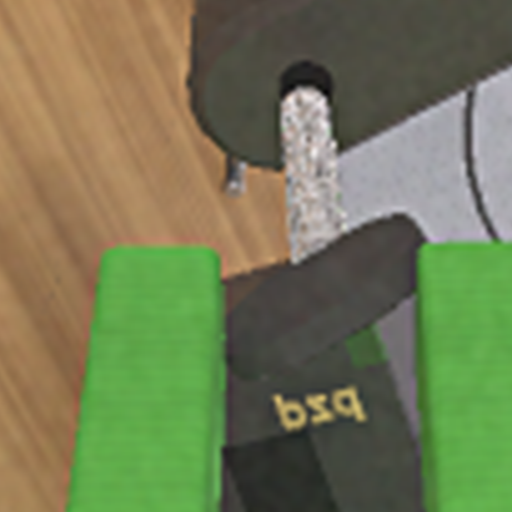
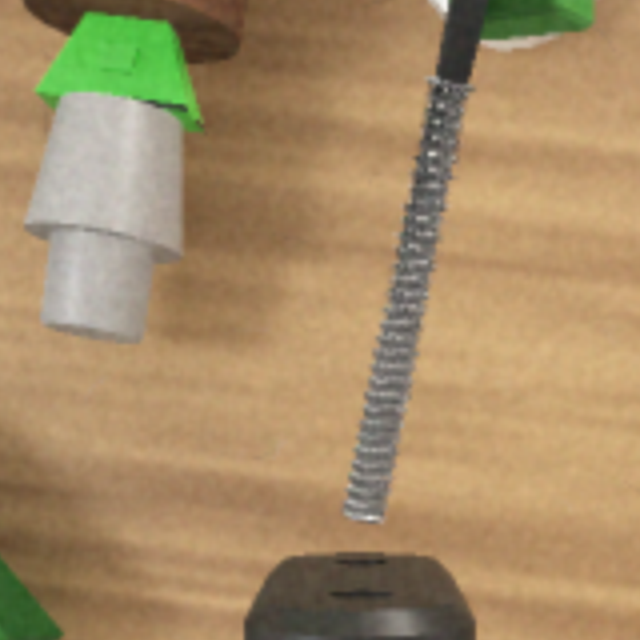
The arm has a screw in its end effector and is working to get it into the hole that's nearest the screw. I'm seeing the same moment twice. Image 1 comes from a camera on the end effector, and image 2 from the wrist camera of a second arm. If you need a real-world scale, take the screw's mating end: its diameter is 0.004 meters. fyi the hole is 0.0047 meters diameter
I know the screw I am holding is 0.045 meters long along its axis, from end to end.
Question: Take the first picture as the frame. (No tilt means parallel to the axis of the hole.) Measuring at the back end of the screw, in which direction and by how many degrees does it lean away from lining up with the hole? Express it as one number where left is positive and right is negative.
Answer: -2°
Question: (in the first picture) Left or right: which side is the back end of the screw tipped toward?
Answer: Right
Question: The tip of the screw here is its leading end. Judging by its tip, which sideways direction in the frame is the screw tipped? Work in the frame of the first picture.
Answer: Left
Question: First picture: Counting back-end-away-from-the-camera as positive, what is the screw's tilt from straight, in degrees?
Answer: -14 degrees
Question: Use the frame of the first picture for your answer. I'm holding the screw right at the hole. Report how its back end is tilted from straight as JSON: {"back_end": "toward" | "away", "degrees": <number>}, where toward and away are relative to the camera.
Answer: {"back_end": "toward", "degrees": 14}
